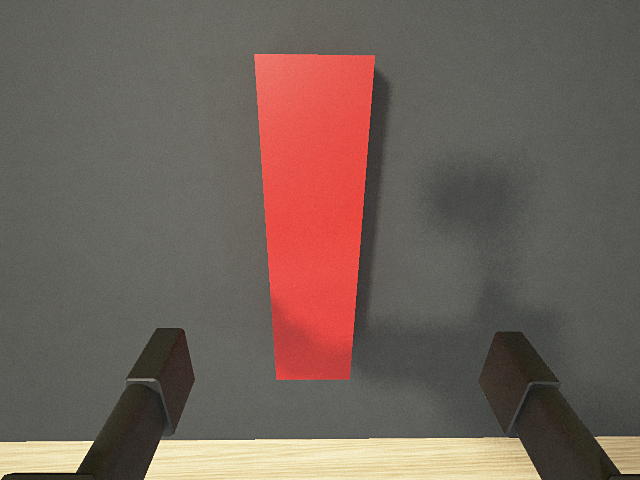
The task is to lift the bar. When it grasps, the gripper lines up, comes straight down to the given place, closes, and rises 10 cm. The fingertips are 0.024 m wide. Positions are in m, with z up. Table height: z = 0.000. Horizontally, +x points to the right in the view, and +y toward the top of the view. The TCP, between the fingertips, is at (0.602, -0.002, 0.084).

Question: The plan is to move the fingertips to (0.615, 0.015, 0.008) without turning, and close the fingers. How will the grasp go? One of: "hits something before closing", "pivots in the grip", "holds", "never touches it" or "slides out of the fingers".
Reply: holds
